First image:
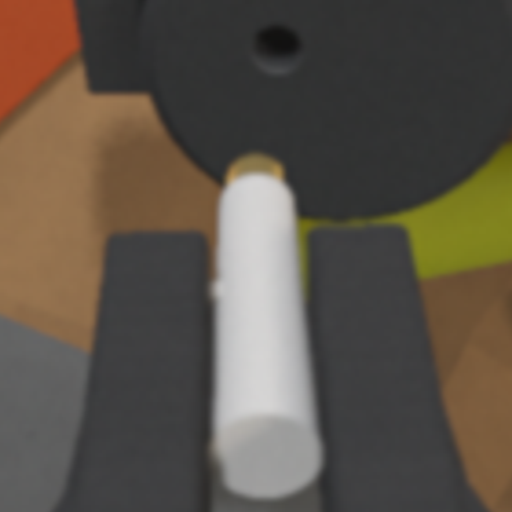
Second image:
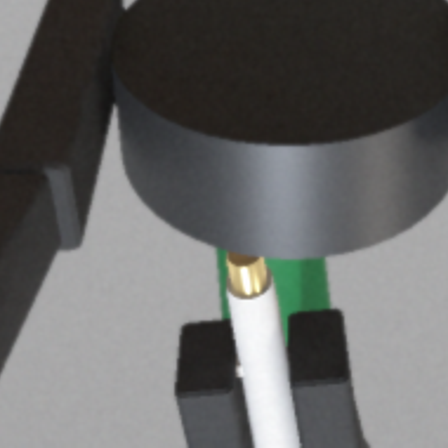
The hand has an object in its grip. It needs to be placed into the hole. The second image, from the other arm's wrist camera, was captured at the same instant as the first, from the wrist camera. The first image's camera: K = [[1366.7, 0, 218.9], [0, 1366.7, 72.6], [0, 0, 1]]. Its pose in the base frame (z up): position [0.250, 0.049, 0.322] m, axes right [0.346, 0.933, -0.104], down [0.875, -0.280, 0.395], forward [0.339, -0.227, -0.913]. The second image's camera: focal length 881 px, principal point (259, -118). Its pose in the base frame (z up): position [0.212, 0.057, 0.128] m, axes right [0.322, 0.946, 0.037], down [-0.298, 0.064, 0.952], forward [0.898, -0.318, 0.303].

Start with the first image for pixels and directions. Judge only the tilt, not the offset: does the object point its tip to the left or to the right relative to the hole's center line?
Left

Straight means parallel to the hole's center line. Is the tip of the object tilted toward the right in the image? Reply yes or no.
no

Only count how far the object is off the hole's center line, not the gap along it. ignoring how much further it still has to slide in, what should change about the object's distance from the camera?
make it closer

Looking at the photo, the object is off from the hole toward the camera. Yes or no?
No
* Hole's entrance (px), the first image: (277, 49)
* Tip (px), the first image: (255, 176)
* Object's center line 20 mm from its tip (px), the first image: (260, 312)
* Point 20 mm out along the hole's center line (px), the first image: (260, 149)
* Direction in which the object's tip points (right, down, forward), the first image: [0.00, -0.47, 0.88]
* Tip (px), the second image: (244, 253)
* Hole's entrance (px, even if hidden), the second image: (243, 153)
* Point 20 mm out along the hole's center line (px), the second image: (248, 277)
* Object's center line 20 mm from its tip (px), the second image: (263, 359)
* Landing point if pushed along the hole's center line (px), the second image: (239, 135)
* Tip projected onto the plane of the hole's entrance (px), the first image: (272, 78)

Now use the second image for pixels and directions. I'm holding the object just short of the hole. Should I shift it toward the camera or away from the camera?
I should shift it toward the camera.

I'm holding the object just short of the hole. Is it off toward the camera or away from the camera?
It's off away from the camera.

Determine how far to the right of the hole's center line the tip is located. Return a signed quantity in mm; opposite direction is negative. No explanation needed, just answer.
-0.4
